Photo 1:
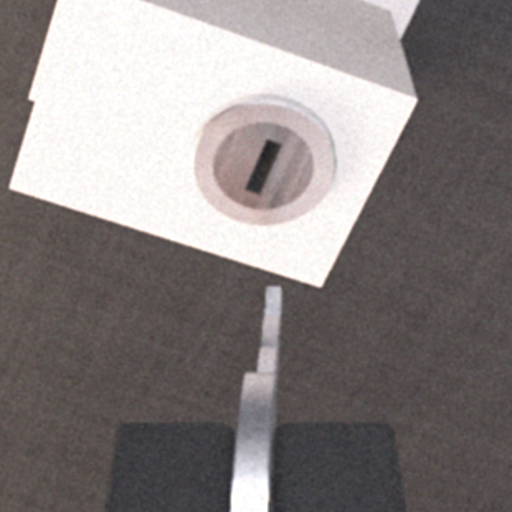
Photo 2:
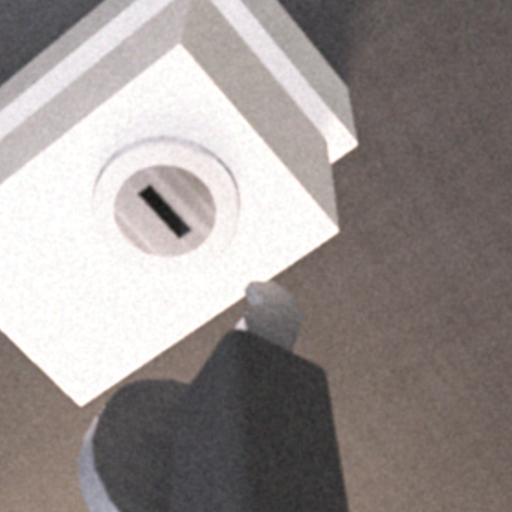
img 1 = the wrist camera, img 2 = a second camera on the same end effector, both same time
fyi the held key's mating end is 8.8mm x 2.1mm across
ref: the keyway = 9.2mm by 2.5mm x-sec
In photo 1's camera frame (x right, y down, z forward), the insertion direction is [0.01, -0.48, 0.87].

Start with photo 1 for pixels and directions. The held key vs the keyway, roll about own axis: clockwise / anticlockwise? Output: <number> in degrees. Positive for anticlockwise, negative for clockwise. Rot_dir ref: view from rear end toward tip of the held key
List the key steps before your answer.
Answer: Across its tip, its midline runs from (267, 302) to (281, 303)
Matched to the keyway, that would run from (267, 300) to (280, 305)
So it's rolled about 21° anticlockwise
Answer: +21
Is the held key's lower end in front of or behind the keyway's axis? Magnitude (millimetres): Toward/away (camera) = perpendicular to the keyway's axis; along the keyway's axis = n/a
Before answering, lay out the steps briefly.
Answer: Photo 1: tip at (274, 303), keyway at (263, 167)
Photo 2: tip at (276, 291), keyway at (164, 211)
Let g be the gap along the axis, d the offset away from photo 1's camera, and s the offset to the right in photo 1
s ≈ 1.7 mm
In photo 1 it looks 19.8 mm out along the axis: 0.51 g + 0.86 d - 0.01 s = 19.8
In photo 2 it looks 17.1 mm across the axis (right is positive): 0.95 d + 0.31 s = 17.1
Solving: g = 9.4 mm, d = 17.4 mm
Answer: 17.4 mm behind
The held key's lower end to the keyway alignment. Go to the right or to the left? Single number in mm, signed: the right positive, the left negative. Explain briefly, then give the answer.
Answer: Tip at (274, 303), keyway at (263, 167)
Gap along the axis ≈ 9.4 mm
Pushed straight in, it lands at (274, 264)
Its miss has a component of 11.1 px to the right
Scale that way ≈ 6.67 px/mm
Offset = 11.1 / 6.67 = 1.7 mm
Answer: -1.7
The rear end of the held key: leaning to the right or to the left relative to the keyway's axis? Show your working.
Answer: Tip at (274, 303)
30 mm back along its center line: (262, 426)
If it were straight, that would be at (275, 463)
The difference has a component of 12.5 px to the left
At about 8.48 px/mm, that's 12.5 / 8.48 = 1.5 mm
Its rear end leans asin(1.5 / 30) = 3° that way, so its tip points to the right
Answer: Left
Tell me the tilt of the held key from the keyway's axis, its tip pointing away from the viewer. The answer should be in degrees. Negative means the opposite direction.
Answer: +10
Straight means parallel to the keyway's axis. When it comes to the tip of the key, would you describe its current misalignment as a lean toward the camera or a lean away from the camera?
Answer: Away
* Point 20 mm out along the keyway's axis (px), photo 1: (262, 247)
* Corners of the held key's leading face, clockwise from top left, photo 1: (267, 294), (281, 295), (281, 311), (267, 311)
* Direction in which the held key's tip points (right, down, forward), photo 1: [0.06, -0.32, 0.95]
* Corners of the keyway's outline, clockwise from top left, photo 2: (136, 193), (150, 183), (192, 229), (179, 239)
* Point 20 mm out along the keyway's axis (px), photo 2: (150, 282)
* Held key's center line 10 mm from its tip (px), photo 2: (263, 327)
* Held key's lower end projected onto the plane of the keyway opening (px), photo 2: (276, 258)
